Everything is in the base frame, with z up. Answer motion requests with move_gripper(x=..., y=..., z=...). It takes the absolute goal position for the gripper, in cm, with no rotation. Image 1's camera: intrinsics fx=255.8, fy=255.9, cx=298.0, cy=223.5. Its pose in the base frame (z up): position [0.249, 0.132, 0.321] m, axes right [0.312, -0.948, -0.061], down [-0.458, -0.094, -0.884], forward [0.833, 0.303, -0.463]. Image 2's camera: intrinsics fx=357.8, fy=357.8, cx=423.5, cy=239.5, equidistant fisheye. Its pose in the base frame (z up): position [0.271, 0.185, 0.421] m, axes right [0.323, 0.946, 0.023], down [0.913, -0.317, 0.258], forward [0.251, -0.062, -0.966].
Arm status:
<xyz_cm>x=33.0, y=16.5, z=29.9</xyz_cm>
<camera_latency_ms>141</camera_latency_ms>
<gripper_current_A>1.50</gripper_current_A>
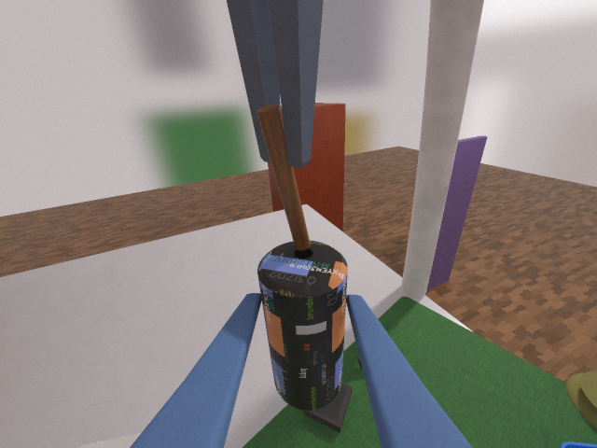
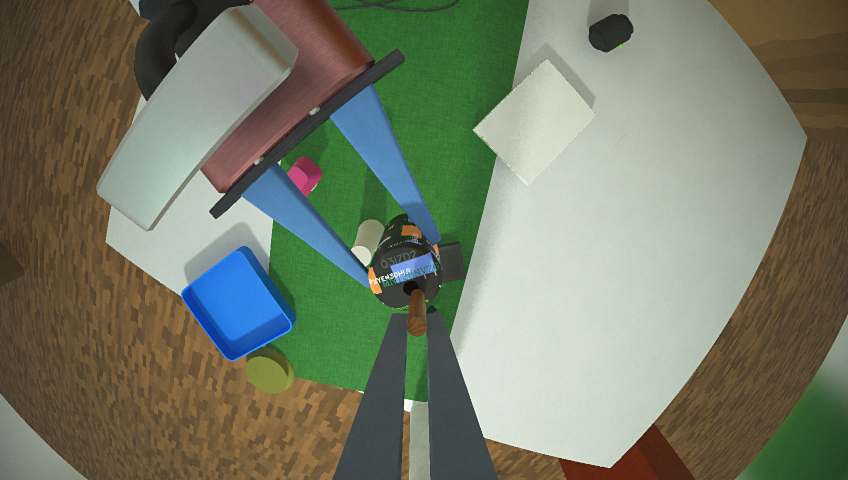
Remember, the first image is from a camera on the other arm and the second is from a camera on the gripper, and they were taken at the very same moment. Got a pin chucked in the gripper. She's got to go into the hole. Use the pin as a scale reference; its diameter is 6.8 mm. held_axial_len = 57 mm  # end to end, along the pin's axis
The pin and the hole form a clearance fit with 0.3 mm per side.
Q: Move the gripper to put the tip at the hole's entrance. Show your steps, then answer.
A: Now at x=33.0, y=16.5, z=29.9
Move by x=-0.4, y=-0.2, z=-0.1
x: 33.0 - 0.4 = 32.6
y: 16.5 - 0.2 = 16.3
z: 29.9 - 0.1 = 29.8
Answer: move_gripper(x=32.6, y=16.3, z=29.8)
